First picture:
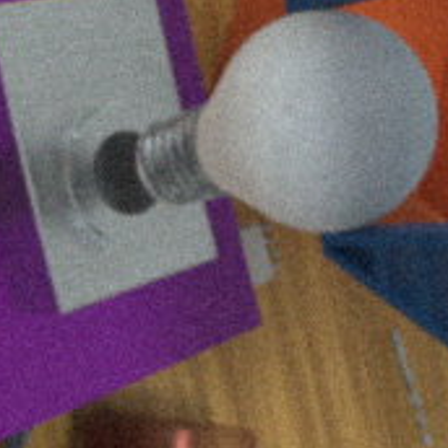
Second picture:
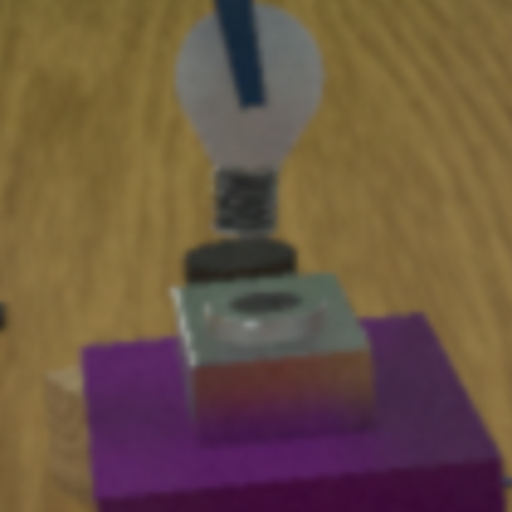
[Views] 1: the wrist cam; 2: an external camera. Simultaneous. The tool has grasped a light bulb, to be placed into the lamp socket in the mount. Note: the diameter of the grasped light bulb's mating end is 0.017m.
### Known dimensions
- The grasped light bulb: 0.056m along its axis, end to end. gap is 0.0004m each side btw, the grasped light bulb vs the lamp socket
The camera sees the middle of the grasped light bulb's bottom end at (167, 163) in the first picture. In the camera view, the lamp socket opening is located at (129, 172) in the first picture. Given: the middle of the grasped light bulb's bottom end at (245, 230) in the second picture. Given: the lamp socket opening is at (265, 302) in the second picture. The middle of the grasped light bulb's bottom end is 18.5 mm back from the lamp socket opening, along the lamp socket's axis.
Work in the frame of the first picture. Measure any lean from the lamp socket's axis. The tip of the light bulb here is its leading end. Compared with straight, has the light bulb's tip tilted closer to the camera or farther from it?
Closer to the camera.

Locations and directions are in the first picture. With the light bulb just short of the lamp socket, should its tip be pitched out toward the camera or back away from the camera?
Back away from the camera

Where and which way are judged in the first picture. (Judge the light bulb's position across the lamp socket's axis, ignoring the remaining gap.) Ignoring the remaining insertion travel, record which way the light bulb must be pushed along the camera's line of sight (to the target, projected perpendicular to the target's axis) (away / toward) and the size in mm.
Away, 3.5 mm

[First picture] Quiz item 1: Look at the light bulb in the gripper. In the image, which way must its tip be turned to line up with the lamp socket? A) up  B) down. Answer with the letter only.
A

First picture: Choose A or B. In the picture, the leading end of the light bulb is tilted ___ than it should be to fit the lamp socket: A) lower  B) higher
A
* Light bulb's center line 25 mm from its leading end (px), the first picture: (265, 137)
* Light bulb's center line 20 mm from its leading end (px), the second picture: (247, 150)
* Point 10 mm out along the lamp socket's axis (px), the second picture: (262, 263)
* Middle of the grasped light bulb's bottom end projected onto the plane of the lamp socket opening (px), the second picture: (250, 303)
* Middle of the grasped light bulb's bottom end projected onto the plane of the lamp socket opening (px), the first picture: (115, 174)

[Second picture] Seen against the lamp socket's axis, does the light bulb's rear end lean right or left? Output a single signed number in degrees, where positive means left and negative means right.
-6

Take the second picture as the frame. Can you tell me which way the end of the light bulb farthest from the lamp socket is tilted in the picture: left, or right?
Right
